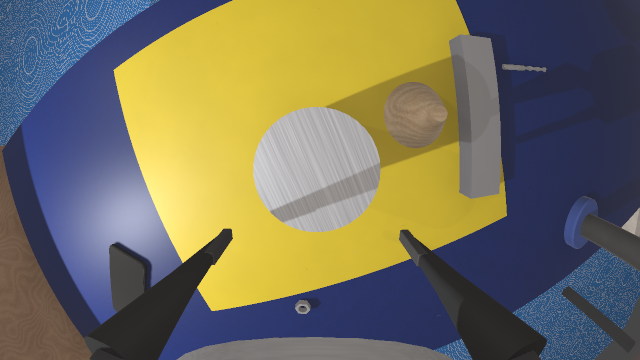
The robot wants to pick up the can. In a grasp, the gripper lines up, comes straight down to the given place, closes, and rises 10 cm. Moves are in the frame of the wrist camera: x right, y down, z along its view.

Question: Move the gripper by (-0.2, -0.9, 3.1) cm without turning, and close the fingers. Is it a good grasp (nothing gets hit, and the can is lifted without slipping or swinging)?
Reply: No

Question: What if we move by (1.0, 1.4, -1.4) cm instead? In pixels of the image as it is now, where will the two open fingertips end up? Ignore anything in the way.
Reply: (242, 262) and (419, 261)

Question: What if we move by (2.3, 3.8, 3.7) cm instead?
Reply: (278, 272) and (409, 269)
